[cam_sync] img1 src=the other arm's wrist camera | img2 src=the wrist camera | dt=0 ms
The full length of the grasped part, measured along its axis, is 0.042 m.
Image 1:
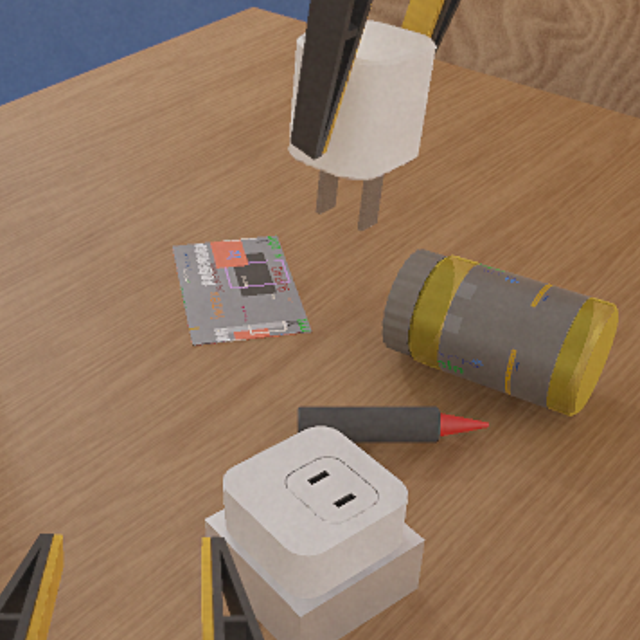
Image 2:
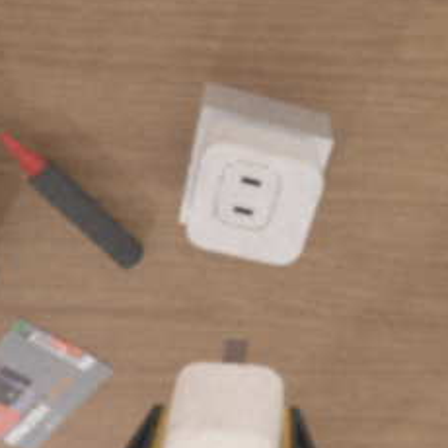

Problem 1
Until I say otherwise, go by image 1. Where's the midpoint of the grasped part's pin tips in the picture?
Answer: (346, 219)
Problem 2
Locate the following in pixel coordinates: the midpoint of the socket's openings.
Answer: (331, 488)
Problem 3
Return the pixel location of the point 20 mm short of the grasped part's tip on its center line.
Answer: (355, 137)
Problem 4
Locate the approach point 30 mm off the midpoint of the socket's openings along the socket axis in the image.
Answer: (334, 414)
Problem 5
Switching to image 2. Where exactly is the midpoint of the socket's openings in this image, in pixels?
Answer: (247, 196)
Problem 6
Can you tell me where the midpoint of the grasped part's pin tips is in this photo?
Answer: (237, 357)
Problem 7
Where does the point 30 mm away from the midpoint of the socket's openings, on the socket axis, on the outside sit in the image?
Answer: (247, 240)
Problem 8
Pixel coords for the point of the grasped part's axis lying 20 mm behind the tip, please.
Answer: (229, 406)
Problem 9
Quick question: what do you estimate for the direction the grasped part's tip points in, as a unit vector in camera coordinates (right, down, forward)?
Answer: [0.01, -0.66, 0.75]
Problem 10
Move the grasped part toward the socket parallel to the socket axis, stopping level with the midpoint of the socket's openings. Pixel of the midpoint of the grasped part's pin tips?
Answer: (240, 199)
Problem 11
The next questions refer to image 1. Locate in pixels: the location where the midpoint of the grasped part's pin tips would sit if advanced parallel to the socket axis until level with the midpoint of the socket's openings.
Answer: (333, 483)
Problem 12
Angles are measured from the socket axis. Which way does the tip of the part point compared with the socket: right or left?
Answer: Left
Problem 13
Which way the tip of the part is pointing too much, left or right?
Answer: It points too much to the left.
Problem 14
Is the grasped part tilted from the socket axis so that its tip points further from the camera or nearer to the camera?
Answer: Nearer
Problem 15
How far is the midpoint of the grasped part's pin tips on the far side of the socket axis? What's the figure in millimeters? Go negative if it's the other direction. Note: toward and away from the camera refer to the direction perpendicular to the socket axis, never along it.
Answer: 3
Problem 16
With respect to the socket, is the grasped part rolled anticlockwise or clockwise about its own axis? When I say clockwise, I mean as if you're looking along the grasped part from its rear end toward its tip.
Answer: Anticlockwise
